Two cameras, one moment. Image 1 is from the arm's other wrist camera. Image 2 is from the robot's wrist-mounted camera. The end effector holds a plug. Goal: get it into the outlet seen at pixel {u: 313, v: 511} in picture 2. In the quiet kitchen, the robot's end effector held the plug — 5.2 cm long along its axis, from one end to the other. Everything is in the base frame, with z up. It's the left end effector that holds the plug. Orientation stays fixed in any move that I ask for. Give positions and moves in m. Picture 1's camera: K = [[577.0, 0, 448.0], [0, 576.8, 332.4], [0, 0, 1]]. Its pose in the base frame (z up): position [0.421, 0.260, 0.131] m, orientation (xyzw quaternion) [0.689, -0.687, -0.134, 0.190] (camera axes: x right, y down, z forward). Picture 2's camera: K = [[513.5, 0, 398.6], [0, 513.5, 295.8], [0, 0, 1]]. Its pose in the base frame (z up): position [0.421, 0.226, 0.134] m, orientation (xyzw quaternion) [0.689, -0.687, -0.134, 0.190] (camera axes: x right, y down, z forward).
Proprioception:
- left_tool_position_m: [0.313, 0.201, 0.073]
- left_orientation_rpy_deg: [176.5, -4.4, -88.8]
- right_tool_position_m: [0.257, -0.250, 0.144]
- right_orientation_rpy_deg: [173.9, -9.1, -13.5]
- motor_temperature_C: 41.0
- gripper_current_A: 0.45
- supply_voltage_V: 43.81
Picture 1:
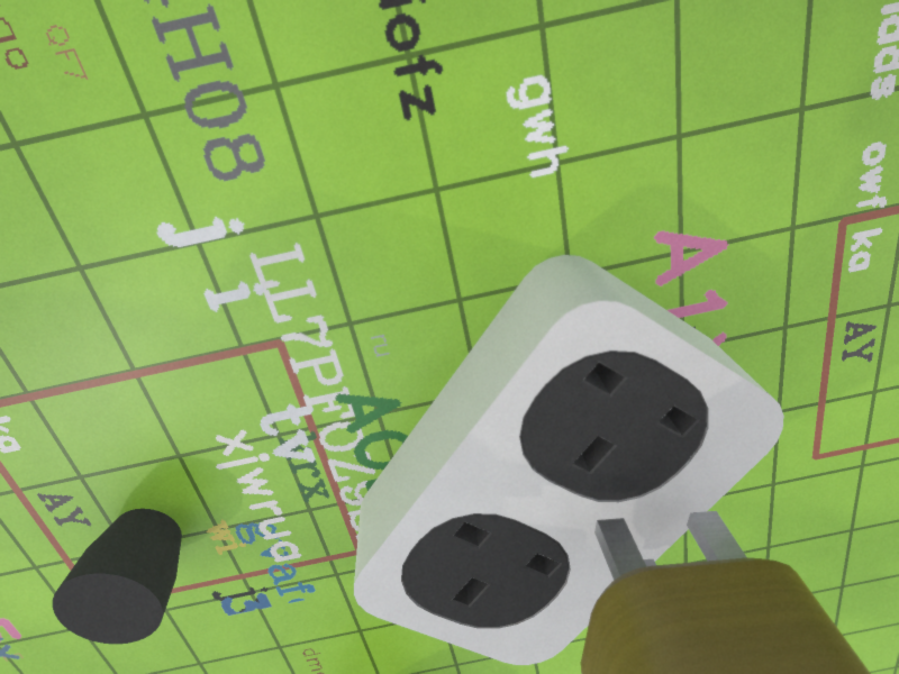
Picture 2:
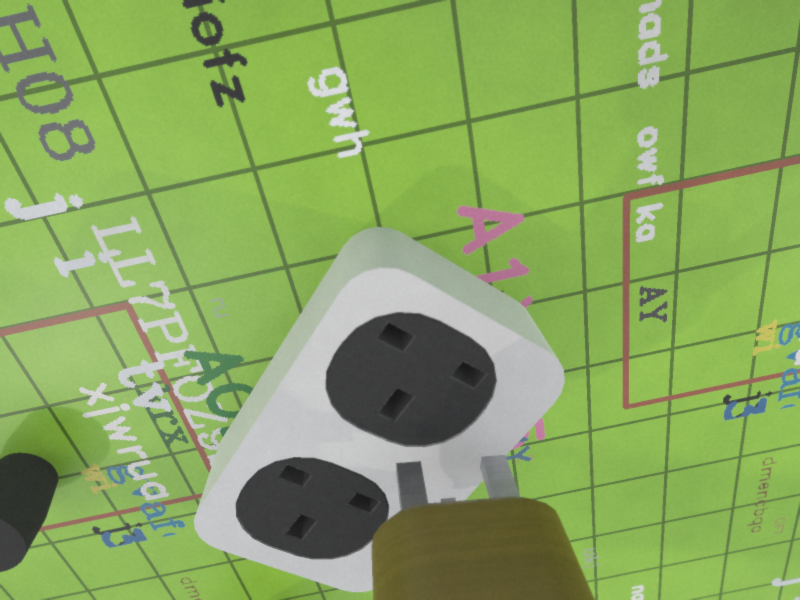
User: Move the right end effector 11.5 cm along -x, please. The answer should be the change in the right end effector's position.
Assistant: [-0.115, 0.000, 0.000]
